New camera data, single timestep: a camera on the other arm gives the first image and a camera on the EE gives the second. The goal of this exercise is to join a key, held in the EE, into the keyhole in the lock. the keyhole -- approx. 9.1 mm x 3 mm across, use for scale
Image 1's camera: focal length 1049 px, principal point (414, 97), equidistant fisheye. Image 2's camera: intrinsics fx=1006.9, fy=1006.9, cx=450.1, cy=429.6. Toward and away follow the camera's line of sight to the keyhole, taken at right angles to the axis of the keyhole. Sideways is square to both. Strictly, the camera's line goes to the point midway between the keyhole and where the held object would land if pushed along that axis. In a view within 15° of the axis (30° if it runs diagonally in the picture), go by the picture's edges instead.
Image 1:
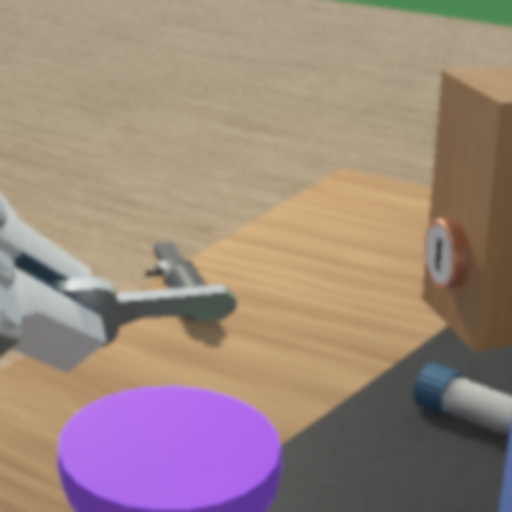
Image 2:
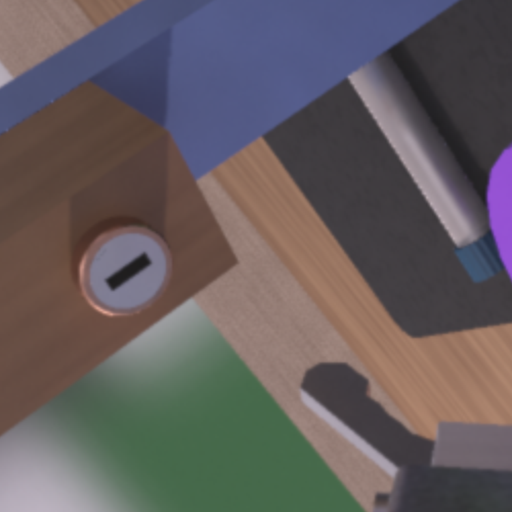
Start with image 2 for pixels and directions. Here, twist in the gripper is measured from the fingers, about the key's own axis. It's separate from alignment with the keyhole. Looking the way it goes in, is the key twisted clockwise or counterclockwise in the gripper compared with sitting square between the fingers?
It's twisted counterclockwise in the gripper.
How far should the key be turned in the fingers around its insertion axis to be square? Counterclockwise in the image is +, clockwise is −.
-8°
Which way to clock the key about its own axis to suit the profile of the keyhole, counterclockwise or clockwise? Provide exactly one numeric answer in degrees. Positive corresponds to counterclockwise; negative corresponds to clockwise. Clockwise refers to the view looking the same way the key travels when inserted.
14
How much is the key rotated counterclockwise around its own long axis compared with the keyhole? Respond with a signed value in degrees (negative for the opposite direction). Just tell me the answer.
-14
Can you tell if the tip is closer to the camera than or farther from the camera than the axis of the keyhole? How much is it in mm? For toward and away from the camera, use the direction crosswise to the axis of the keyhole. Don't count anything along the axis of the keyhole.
farther, 1 mm
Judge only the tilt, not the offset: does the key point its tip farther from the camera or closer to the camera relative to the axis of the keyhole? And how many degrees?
0°
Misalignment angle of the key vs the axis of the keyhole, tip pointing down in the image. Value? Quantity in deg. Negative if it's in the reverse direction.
0
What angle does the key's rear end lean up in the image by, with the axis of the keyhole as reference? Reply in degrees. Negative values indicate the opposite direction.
0
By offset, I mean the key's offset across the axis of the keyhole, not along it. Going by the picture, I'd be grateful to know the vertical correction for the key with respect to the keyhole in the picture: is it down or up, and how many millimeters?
Down, 7 mm
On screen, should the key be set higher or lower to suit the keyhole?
lower
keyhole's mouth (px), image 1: (438, 254)
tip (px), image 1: (235, 301)
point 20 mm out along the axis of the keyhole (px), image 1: (366, 262)
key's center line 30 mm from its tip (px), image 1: (111, 312)
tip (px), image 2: (314, 373)
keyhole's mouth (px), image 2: (128, 271)
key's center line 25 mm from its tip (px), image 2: (414, 452)
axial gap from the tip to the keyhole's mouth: 54 mm
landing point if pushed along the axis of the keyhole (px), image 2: (154, 246)
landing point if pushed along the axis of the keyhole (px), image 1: (438, 279)
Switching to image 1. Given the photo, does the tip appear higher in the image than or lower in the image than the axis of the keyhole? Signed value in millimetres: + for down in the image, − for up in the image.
6
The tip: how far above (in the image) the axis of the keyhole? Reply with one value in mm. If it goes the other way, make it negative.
-6
